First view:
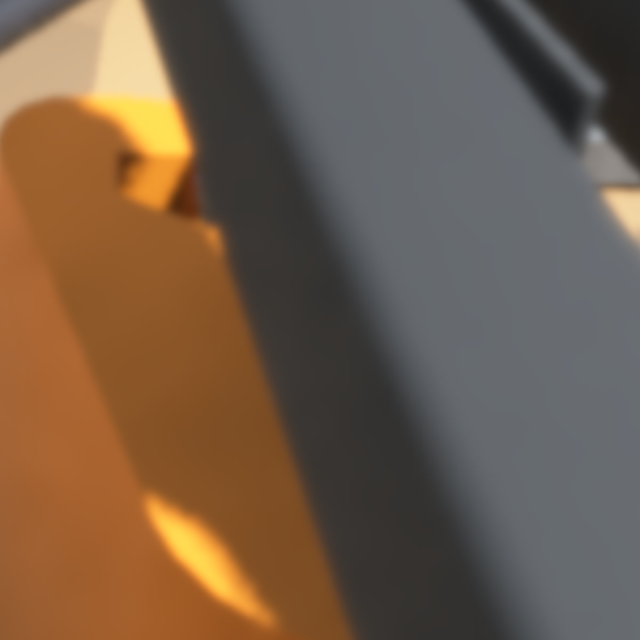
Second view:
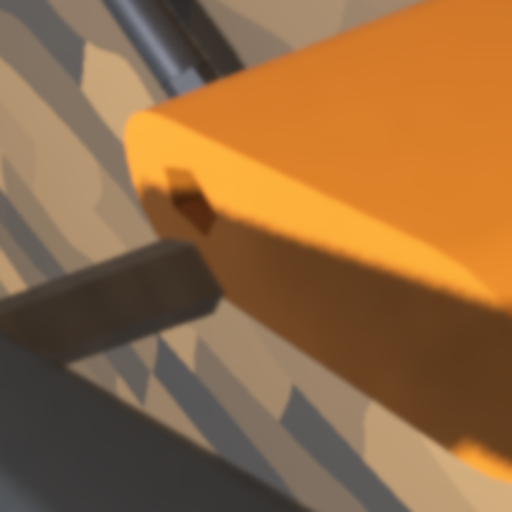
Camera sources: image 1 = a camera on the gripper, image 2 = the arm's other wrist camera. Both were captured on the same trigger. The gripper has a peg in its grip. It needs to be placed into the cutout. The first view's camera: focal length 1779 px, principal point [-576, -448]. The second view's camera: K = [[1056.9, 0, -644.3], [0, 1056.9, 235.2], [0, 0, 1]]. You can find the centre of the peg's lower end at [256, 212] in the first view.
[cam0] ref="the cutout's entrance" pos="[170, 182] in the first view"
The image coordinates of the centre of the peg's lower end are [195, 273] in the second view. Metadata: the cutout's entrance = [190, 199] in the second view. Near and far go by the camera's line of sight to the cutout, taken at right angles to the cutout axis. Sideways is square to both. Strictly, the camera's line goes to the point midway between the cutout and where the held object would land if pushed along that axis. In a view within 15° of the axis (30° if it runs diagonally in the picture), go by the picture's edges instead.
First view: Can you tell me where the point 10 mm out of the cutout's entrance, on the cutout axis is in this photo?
[186, 75]

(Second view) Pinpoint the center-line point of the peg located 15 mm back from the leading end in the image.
[47, 326]

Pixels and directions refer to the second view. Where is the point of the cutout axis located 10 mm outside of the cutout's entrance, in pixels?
[99, 232]

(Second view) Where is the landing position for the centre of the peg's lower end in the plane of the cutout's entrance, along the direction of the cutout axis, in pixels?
[274, 245]

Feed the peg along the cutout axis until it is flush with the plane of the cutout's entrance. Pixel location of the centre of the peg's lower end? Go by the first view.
[241, 299]

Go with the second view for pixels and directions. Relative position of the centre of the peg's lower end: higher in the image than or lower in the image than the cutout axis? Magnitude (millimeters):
lower, 7.7 mm

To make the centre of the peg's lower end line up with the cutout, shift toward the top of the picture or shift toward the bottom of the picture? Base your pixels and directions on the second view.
up

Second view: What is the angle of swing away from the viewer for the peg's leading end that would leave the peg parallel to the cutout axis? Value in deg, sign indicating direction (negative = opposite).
1

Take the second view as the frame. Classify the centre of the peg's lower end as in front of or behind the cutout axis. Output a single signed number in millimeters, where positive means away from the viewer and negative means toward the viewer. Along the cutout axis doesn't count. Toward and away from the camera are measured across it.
-11.6

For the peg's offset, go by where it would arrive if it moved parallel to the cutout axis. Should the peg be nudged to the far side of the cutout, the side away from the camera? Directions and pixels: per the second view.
Yes

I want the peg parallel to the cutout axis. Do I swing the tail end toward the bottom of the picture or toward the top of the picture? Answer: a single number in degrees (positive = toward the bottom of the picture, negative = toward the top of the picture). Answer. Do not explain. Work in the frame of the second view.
0
